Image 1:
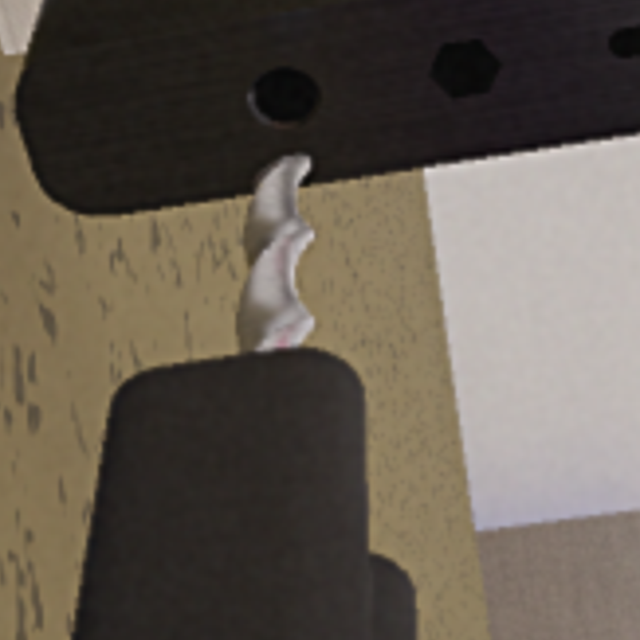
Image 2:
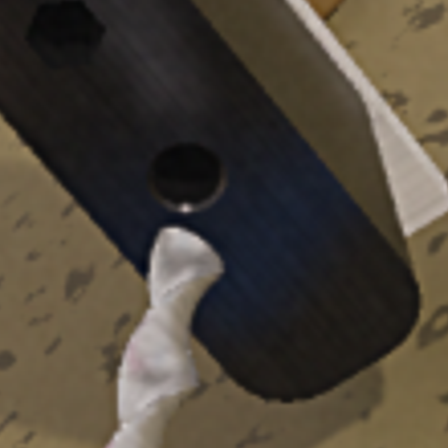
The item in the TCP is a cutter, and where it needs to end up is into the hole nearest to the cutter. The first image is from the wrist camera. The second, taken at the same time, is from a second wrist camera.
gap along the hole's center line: 12 mm
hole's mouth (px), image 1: (284, 98)
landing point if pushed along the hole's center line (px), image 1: (285, 97)

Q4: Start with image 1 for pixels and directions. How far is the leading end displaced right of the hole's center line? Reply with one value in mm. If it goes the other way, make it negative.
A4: 0
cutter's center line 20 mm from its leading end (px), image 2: (152, 406)

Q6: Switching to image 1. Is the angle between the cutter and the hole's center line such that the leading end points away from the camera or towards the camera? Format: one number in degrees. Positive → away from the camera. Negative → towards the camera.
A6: +11

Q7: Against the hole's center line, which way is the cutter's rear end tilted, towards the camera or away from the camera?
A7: towards
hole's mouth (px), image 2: (186, 177)

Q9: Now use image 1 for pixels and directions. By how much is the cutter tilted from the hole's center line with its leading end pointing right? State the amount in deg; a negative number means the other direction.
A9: 0
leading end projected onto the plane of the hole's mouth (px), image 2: (185, 177)
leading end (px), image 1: (281, 173)
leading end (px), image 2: (191, 249)
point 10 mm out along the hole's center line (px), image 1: (281, 159)
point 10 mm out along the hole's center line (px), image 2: (191, 235)

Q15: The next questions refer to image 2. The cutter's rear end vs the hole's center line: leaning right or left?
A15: left

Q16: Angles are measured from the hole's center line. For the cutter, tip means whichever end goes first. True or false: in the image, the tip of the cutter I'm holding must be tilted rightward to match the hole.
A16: False
